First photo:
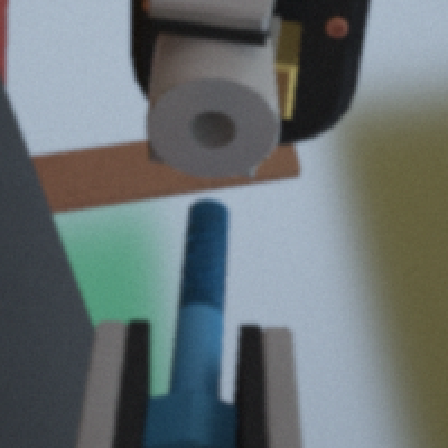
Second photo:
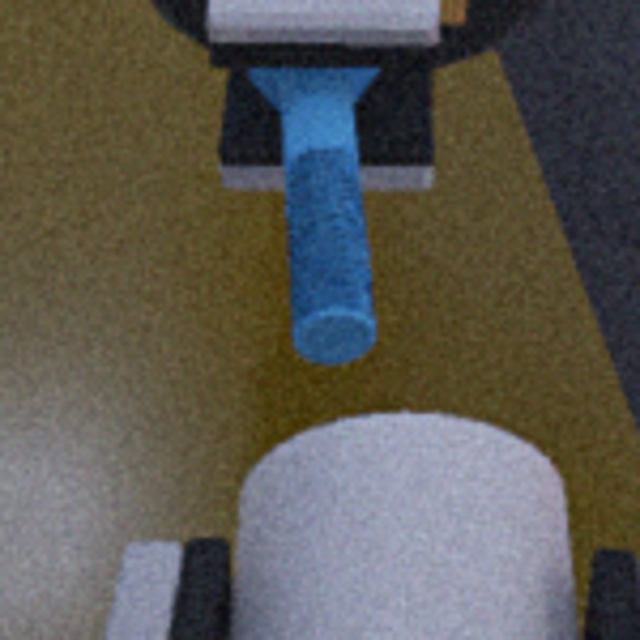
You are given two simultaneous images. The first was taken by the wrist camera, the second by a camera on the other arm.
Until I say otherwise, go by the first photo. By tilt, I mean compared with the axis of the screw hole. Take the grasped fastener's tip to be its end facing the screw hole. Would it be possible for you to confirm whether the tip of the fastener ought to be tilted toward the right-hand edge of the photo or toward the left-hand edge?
It ought to be tilted toward the left-hand edge.
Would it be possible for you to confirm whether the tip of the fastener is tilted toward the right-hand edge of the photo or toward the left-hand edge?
It is tilted toward the right-hand edge.
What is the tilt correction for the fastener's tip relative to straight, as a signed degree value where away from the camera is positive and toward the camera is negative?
+6°
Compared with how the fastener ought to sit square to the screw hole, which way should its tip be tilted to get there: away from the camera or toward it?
Away from the camera
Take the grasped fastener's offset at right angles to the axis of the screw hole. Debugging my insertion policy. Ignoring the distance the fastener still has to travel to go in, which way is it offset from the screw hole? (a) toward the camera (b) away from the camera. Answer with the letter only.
b
